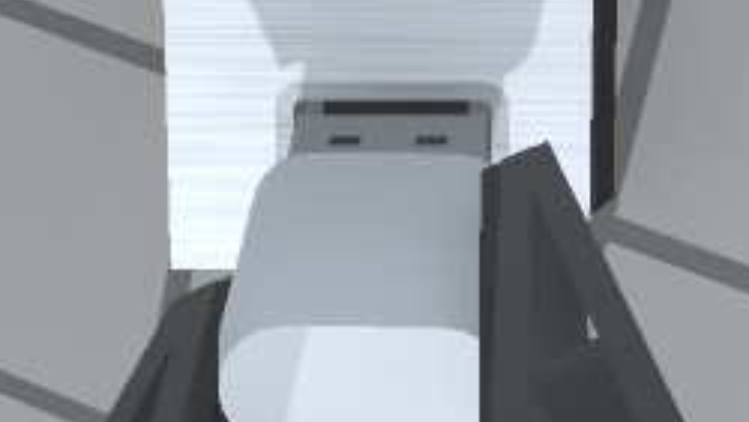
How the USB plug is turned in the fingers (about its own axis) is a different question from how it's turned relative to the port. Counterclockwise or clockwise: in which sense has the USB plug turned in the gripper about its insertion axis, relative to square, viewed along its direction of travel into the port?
Clockwise

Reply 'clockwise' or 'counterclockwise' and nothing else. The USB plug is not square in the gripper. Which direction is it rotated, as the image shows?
clockwise
